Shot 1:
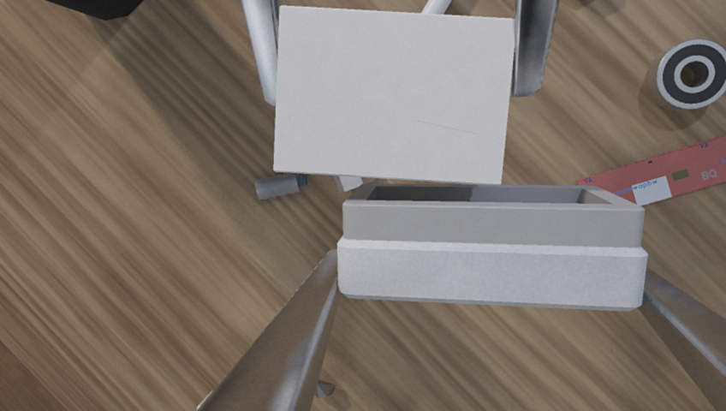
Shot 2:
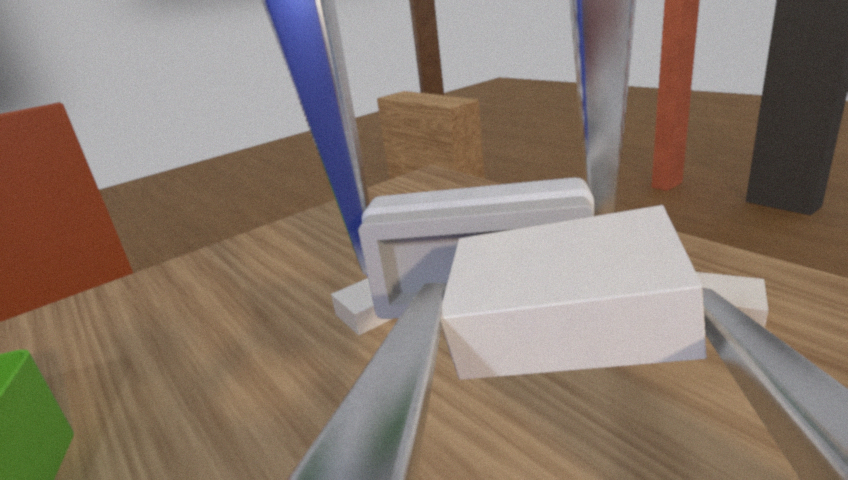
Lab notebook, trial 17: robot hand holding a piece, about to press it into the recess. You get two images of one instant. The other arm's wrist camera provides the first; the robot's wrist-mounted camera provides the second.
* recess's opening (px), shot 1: (480, 193)
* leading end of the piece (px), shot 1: (385, 176)
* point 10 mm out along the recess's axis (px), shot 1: (481, 155)
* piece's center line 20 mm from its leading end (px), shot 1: (390, 97)
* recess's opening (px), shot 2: (476, 267)
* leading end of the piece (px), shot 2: (561, 251)
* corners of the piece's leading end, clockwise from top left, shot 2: (459, 237), (662, 204), (668, 265), (474, 291)
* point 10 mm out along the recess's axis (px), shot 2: (474, 282)
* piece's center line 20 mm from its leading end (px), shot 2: (564, 291)
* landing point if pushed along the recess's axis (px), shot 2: (559, 244)
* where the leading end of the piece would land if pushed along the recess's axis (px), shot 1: (385, 196)

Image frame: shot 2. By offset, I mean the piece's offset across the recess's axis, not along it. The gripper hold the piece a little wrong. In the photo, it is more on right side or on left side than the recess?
Right side

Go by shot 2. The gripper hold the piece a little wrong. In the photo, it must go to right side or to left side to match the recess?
Left side

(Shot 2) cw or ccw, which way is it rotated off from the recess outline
ccw

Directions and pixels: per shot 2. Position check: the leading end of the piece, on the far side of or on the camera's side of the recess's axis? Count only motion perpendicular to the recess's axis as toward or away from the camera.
camera's side

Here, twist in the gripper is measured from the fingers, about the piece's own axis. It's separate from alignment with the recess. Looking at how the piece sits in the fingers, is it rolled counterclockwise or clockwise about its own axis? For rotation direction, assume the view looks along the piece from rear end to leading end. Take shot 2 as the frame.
counterclockwise

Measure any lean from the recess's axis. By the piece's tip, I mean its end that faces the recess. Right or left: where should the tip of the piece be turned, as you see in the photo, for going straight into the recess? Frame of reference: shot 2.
left

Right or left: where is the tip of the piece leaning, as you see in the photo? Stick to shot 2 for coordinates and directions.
right

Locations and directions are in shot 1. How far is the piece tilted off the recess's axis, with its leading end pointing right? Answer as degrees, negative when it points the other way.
-3
